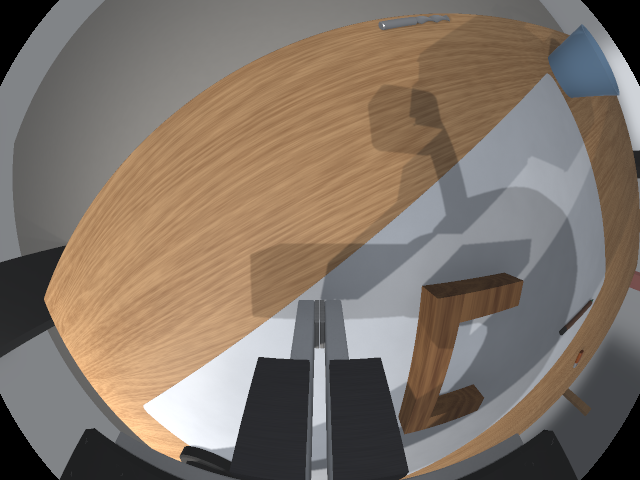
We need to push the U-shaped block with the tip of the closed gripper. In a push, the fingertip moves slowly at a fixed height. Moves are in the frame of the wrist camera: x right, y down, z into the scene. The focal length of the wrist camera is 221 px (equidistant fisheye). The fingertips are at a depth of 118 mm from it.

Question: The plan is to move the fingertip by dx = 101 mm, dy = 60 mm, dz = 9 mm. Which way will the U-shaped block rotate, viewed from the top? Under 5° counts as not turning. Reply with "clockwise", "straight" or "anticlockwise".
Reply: straight

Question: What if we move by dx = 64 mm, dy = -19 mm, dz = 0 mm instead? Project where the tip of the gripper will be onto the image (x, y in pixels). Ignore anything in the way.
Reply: (428, 276)
